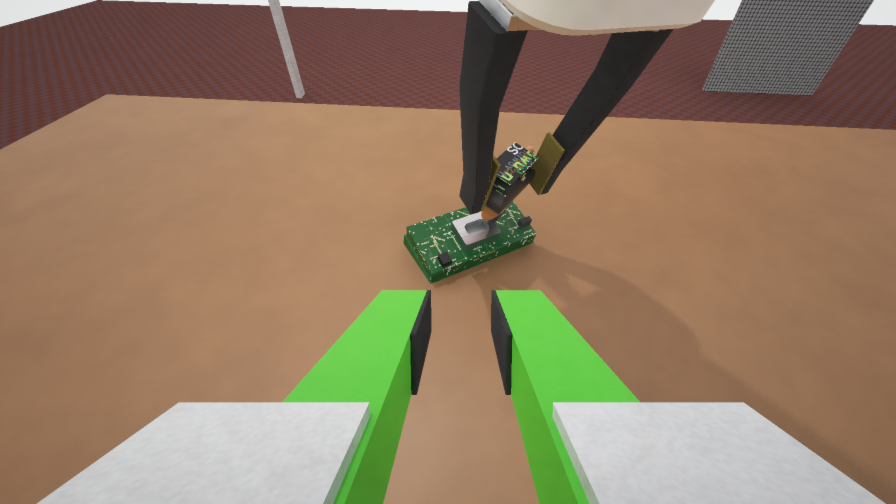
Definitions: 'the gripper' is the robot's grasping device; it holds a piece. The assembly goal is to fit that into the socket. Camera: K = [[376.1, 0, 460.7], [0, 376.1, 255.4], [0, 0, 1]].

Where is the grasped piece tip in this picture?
[494, 214]
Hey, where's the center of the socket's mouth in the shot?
[476, 226]
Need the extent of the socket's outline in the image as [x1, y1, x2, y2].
[464, 219, 488, 234]
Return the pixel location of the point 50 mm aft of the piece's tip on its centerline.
[511, 165]
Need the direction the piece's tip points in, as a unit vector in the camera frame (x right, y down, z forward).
[-0.14, 0.52, 0.84]
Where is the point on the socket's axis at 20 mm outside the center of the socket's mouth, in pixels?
[481, 209]
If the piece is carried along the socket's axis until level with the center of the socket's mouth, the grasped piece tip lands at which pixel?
[493, 218]
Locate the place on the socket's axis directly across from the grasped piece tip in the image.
[477, 222]
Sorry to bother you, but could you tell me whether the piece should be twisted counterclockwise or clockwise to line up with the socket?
Clockwise
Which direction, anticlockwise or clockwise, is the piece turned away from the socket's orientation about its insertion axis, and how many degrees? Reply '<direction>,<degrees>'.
anticlockwise,24
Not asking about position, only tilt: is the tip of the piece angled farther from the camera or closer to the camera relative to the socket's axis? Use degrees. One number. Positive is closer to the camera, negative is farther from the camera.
0
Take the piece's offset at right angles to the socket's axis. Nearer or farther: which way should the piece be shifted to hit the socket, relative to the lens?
Nearer
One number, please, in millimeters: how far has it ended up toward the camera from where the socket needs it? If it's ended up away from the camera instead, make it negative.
-11.9 mm
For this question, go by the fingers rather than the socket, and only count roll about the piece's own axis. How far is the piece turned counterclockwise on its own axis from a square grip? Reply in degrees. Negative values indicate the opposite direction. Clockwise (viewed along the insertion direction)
+25
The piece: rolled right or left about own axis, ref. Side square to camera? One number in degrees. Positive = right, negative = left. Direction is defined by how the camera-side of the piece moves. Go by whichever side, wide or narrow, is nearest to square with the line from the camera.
-20
